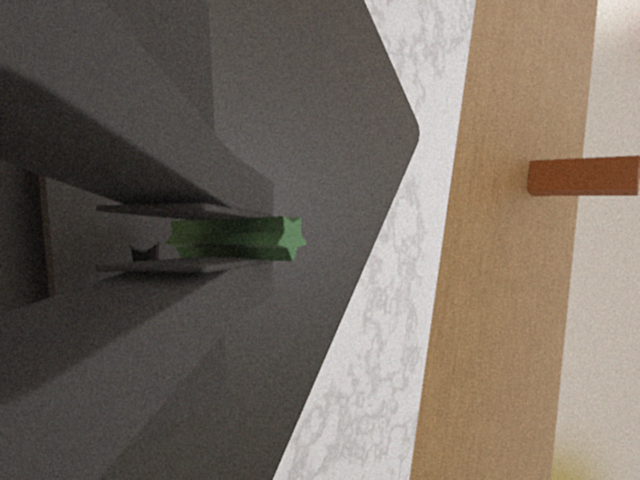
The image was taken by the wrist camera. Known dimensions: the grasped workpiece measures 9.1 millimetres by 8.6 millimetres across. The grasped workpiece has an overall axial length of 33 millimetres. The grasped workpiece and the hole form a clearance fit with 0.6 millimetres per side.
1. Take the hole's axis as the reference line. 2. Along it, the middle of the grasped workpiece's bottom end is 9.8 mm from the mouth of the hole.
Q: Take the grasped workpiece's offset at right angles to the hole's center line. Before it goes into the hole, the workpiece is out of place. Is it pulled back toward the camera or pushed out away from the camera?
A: Pushed out
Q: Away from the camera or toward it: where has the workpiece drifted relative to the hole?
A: Away from it
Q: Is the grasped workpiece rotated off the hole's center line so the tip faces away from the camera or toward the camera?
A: Toward
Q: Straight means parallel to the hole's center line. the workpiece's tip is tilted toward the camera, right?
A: yes
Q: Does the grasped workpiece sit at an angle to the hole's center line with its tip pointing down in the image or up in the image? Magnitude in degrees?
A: Down, 3.4°
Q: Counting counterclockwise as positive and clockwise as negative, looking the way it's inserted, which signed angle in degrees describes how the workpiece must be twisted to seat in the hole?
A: 6.1°
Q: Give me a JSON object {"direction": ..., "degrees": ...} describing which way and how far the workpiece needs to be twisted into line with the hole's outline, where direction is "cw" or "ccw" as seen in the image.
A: {"direction": "ccw", "degrees": 6.1}
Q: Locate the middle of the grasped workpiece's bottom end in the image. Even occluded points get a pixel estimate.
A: [180, 237]
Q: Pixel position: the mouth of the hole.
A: [146, 265]
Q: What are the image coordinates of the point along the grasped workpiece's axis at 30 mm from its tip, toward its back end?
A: [279, 236]
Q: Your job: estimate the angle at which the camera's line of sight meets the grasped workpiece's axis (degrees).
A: 38.5°
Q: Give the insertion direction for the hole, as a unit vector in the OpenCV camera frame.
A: [-0.79, -0.05, 0.61]
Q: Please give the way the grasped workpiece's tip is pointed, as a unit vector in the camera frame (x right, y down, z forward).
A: [-0.82, 0.00, 0.57]
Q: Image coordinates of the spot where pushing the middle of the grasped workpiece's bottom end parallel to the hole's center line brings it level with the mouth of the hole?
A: [156, 235]
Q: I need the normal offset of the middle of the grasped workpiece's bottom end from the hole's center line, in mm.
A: 7.8 mm
